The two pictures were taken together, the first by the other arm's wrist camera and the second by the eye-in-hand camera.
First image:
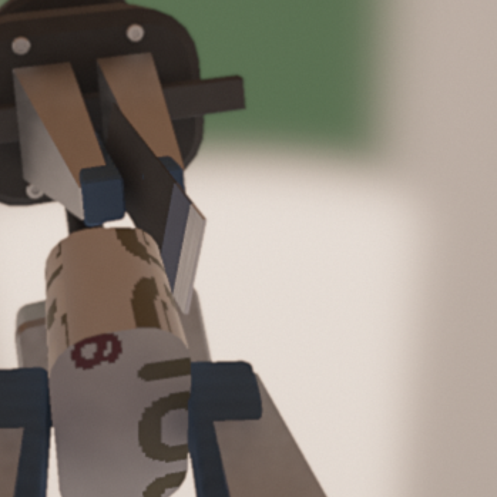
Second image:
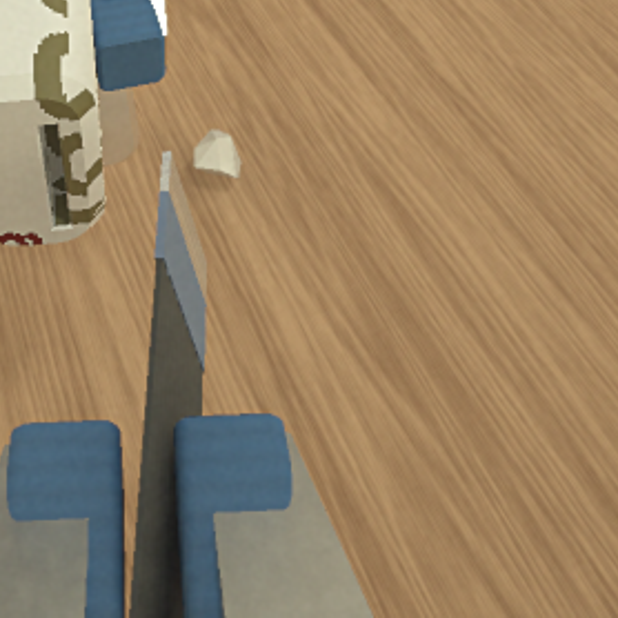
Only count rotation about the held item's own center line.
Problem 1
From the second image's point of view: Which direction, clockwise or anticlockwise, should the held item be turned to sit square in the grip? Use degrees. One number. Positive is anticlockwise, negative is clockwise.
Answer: -12.0
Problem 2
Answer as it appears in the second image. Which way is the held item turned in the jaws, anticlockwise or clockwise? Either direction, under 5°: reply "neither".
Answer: anticlockwise
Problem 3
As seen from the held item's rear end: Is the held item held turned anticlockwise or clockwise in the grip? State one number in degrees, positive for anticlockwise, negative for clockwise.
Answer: 12.0
